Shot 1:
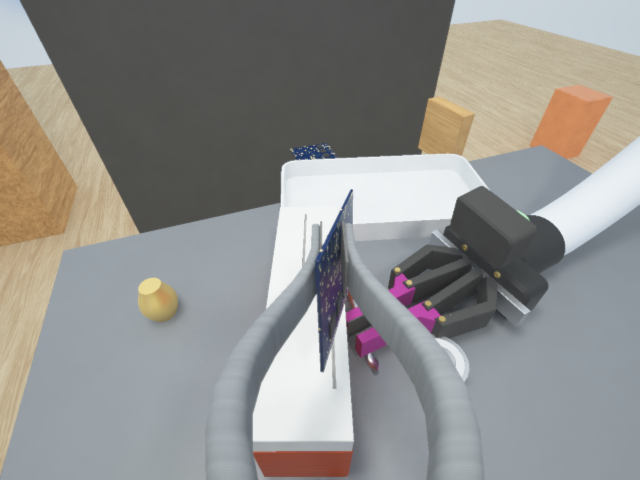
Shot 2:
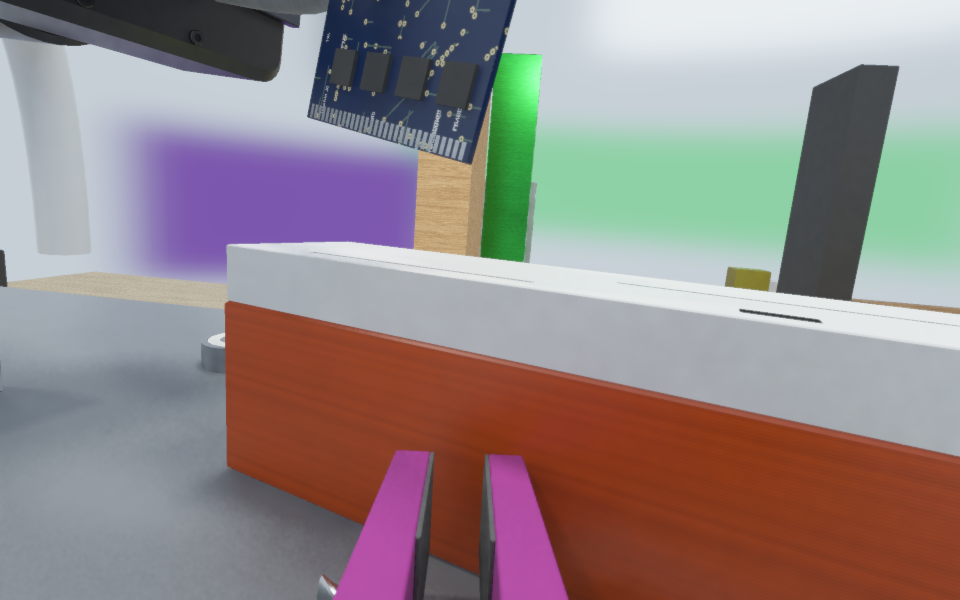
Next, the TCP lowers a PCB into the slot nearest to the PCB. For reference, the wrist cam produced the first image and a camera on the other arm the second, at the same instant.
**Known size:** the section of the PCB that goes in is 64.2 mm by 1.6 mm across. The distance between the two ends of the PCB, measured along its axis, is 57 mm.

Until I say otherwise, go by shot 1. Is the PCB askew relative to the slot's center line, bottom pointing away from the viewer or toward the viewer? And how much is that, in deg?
12° toward
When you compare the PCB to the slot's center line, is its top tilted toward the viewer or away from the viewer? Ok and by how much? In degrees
12° away
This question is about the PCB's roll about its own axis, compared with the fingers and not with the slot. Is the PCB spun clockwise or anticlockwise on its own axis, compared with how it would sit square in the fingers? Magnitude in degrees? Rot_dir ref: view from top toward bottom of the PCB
15° clockwise
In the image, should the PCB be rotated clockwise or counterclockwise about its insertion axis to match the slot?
counterclockwise
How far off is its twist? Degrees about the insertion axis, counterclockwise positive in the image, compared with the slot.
-15
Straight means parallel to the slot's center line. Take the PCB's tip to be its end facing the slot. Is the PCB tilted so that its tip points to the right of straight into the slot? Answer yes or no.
yes
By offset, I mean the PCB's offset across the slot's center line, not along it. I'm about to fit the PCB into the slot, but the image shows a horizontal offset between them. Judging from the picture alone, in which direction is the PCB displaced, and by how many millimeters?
Right, 2.7 mm.
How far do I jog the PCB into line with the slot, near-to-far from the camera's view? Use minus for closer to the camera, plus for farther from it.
+10.2 mm
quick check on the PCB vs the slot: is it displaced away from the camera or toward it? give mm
toward the camera, 10.2 mm
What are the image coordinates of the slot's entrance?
[332, 333]
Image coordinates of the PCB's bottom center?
[338, 319]
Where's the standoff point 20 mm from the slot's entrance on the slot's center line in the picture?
[333, 313]
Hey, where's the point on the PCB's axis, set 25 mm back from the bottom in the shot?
[338, 280]
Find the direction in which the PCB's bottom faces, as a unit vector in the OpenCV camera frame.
[0.03, 0.86, 0.51]
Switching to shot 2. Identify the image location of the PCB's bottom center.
[376, 137]
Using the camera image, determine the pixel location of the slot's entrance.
[410, 265]
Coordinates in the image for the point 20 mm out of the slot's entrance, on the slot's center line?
[414, 182]
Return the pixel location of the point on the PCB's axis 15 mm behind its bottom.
[390, 72]
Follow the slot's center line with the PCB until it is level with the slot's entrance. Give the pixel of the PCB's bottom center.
[371, 261]
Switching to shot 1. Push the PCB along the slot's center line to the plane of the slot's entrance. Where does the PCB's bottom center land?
[336, 349]
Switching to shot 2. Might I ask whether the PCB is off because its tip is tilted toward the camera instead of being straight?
No
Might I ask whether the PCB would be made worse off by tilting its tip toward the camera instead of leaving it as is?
No
